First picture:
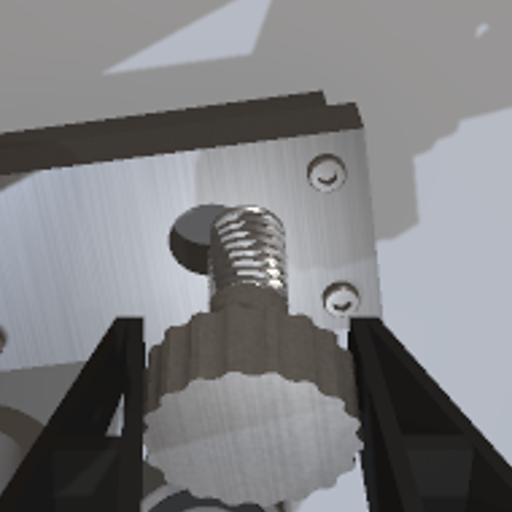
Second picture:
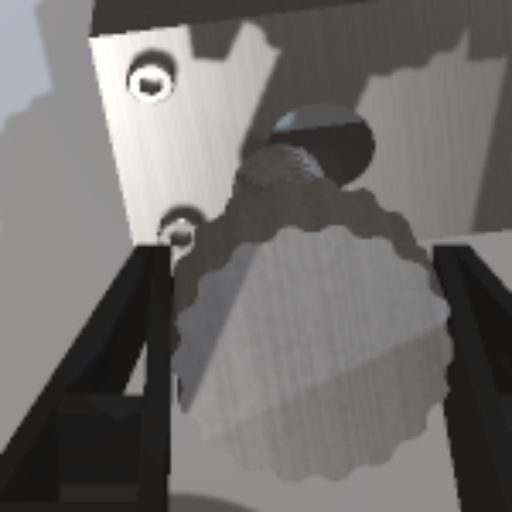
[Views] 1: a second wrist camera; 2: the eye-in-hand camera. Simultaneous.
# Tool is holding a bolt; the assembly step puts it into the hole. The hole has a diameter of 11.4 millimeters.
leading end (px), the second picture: (277, 185)
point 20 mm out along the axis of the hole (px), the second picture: (338, 284)
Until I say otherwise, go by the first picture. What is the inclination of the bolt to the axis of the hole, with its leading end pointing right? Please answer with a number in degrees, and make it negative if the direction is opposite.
4
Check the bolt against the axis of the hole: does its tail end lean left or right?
left
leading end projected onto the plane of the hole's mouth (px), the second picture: (276, 171)
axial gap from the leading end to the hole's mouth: 2.3 mm
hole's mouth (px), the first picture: (210, 240)
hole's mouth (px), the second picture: (321, 147)
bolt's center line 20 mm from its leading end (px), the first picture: (249, 359)
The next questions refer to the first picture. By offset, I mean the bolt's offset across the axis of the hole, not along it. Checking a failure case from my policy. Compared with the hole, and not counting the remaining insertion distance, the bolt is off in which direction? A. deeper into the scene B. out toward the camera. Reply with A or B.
B
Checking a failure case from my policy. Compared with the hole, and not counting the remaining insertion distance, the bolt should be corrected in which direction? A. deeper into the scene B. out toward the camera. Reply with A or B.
A
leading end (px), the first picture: (247, 230)
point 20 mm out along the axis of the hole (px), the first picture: (217, 341)
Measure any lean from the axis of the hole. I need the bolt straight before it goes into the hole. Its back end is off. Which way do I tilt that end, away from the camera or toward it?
Toward the camera.
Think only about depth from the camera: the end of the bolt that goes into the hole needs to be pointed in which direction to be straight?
Away from the camera
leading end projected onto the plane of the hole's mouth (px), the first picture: (246, 220)
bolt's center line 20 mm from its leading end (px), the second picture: (299, 288)
